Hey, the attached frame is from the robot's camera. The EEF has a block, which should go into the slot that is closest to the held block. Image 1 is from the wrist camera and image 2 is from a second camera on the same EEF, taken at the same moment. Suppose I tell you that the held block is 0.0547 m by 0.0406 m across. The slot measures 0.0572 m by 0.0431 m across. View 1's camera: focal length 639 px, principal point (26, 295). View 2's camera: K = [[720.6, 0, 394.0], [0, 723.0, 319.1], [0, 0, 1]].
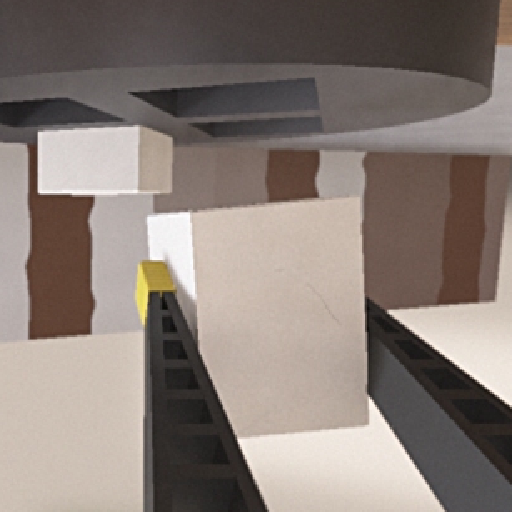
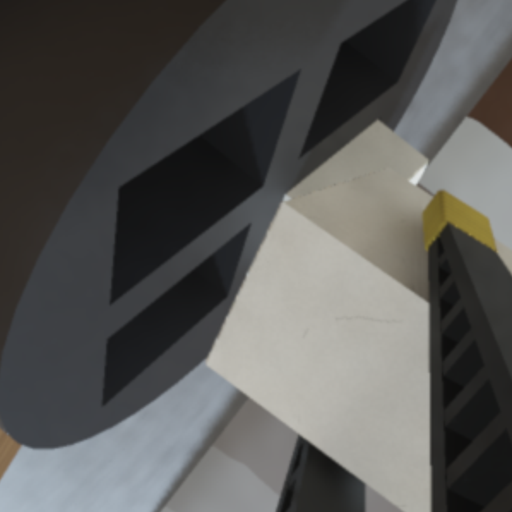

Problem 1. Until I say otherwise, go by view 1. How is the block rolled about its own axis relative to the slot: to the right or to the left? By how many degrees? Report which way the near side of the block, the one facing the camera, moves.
Right, 25 deg
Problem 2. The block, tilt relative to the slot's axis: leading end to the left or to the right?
Left
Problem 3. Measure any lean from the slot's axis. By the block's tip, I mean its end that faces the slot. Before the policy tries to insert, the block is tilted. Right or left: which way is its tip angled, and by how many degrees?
Left, 6 degrees
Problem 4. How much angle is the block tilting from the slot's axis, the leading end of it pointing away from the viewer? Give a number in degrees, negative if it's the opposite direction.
1
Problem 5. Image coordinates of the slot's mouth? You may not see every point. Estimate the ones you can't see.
(232, 101)
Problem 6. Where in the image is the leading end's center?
(237, 206)
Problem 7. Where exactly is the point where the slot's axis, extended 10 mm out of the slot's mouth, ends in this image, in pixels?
(230, 138)
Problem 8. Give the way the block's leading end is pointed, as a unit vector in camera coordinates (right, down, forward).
[-0.10, -0.99, -0.11]
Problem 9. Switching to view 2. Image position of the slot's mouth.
(205, 186)
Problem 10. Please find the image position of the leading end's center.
(303, 255)
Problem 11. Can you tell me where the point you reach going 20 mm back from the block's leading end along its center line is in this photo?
(373, 304)
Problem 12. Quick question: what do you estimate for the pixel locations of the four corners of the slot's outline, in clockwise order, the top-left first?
(118, 187), (301, 68), (263, 186), (109, 305)
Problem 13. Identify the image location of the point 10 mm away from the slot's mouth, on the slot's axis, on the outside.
(238, 213)
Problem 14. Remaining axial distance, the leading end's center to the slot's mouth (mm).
28.6 mm
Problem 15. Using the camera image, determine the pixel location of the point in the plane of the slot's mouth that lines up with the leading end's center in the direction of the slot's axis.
(209, 178)
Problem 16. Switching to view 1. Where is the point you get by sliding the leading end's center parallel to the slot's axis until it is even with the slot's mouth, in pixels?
(241, 101)
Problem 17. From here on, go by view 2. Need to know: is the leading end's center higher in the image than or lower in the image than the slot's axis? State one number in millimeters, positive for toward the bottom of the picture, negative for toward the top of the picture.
-1.9
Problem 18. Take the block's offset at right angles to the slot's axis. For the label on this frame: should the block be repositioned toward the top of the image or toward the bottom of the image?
Bottom
